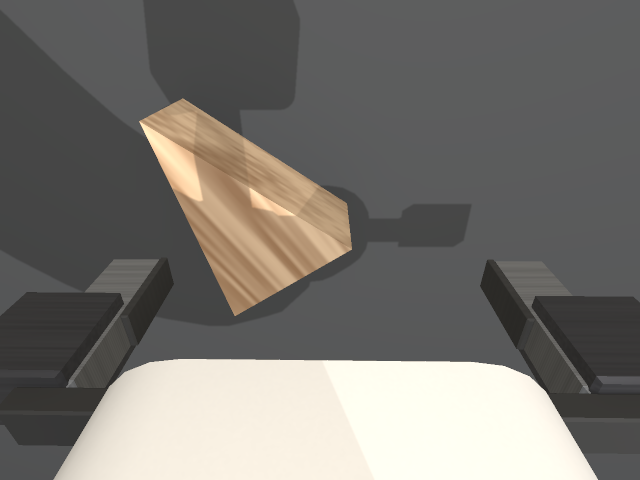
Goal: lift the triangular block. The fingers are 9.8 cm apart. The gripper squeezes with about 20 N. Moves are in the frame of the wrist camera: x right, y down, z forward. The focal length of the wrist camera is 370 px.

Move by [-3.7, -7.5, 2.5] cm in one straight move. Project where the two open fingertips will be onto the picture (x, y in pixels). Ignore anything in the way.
[101, 70] and [355, 69]

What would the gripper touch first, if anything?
The table

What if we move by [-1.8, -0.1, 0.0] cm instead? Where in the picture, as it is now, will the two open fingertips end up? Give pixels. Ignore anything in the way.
[114, 268] and [425, 270]

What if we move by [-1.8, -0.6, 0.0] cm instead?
[113, 250] and [423, 252]

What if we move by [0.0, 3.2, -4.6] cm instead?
[76, 453] and [589, 460]

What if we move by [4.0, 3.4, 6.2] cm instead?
[306, 331] and [510, 333]

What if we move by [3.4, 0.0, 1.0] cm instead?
[280, 268] and [569, 270]

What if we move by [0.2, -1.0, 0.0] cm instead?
[177, 238] and [488, 240]

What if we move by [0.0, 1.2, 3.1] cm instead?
[202, 293] and [448, 295]
